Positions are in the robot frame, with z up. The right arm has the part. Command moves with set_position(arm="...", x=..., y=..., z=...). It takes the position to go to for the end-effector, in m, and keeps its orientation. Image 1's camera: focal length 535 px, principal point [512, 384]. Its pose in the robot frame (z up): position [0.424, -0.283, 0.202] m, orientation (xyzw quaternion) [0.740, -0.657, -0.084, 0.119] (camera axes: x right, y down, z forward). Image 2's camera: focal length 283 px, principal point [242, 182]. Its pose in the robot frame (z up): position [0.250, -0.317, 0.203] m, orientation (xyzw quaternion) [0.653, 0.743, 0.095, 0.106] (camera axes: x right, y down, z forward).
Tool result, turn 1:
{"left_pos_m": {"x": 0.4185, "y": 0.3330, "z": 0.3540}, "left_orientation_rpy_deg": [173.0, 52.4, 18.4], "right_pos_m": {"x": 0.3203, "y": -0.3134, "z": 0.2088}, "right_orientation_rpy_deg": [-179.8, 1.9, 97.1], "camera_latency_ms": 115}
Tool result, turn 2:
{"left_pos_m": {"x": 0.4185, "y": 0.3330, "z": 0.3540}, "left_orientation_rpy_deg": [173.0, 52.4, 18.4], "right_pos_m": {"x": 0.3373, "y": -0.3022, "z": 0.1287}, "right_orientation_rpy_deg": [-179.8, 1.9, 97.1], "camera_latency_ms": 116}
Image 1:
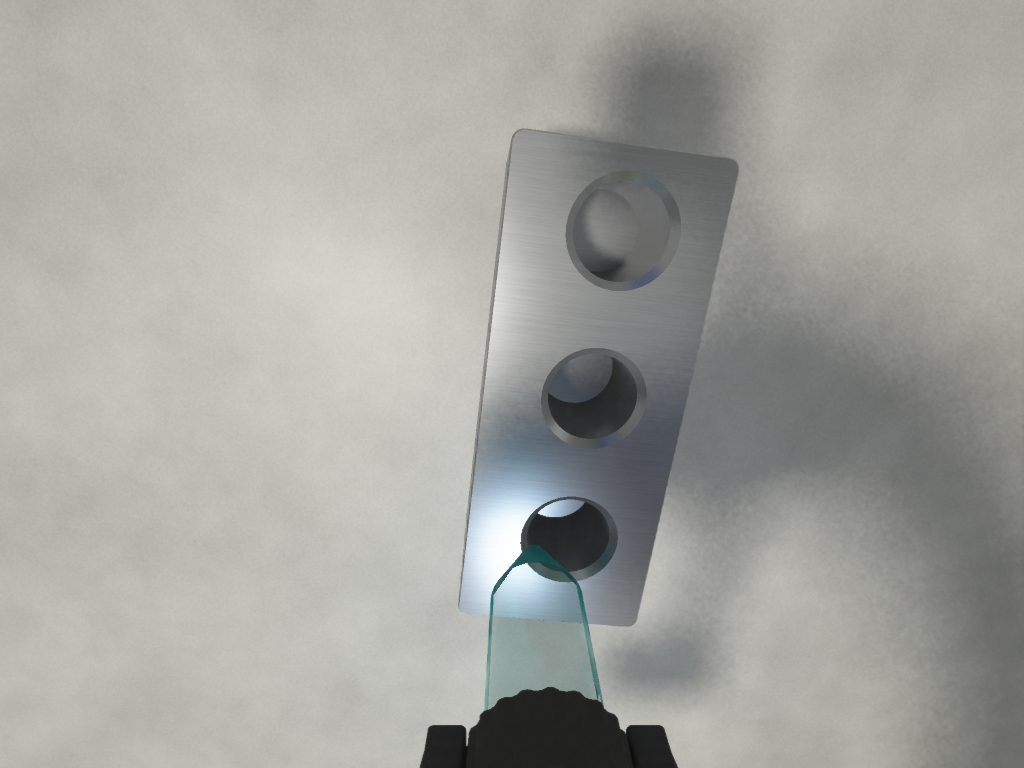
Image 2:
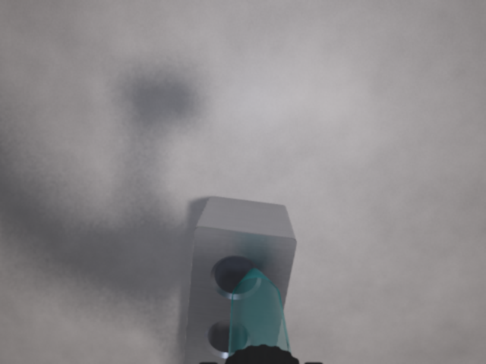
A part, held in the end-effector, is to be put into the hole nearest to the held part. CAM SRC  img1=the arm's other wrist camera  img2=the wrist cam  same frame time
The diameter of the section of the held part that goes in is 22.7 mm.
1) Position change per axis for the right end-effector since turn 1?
{"x": 0.0170, "y": 0.0112, "z": -0.0801}
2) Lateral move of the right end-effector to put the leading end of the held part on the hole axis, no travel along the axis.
set_position(arm="right", x=0.3422, y=-0.3116, z=0.1287)
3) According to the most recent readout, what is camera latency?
116 ms
